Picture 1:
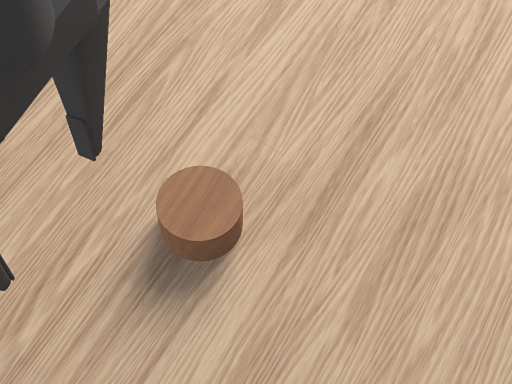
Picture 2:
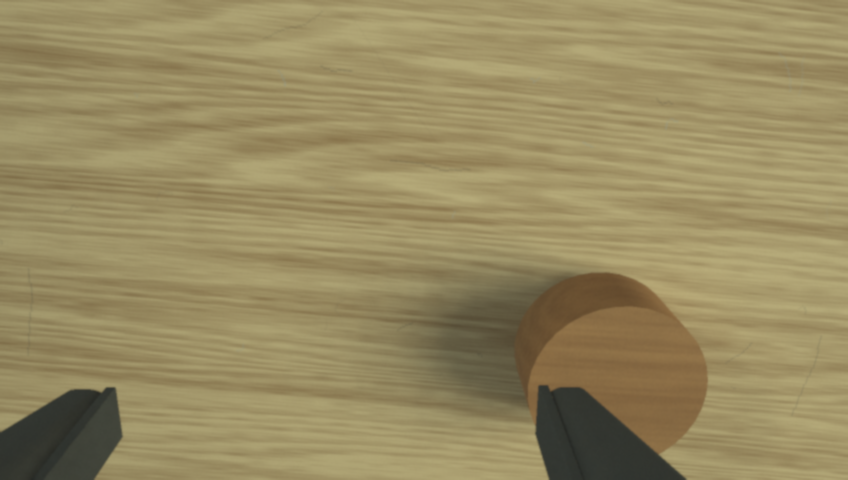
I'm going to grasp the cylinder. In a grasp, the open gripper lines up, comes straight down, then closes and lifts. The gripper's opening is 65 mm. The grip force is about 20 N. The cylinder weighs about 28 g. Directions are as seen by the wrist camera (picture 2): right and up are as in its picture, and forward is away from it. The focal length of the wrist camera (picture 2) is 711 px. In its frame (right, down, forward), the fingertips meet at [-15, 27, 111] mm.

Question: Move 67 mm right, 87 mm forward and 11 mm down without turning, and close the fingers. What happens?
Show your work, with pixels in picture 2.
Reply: Open fingertips: [494, 374] and [725, 373]
Their height above the table: 17 mm
Way in: clear.
The fingers overlap it by 8 mm from their tips.
Width at the pads: 47 mm
Once gripped, the pads press on it head-on.
Weight: about 28 g
Center of mass: [605, 367], 0 mm horizontally from the middle of where it's gripped
The pads can hold that.
Answer: It's held firmly, and lifts cleanly.

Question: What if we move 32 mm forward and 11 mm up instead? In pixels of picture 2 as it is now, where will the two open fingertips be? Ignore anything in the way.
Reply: [188, 316] and [511, 315]
